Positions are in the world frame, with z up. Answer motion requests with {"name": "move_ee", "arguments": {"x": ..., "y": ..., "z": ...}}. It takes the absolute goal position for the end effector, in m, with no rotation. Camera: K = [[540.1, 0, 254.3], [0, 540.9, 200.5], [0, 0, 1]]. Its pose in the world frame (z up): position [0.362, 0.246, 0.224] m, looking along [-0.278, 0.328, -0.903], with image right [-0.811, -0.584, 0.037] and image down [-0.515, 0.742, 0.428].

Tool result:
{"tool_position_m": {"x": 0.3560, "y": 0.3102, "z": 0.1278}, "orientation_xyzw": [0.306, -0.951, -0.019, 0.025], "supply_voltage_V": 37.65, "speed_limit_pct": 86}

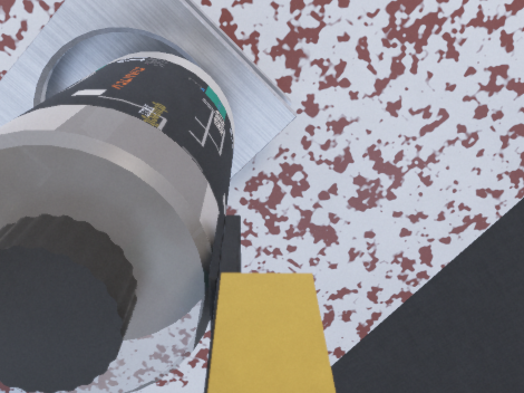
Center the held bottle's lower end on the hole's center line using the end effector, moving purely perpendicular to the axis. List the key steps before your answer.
Now at {"x": 0.3560, "y": 0.3102, "z": 0.1278}
Move by {"x": 0.0099, "y": 0.0063, "z": 0.0000}
x: 0.3560 + 0.0099 = 0.3659
y: 0.3102 + 0.0063 = 0.3165
z: 0.1278 + 0.0000 = 0.1278
So: {"name": "move_ee", "arguments": {"x": 0.3659, "y": 0.3165, "z": 0.1278}}
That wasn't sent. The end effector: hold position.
{"name": "move_ee", "arguments": {"x": 0.3560, "y": 0.3102, "z": 0.1278}}
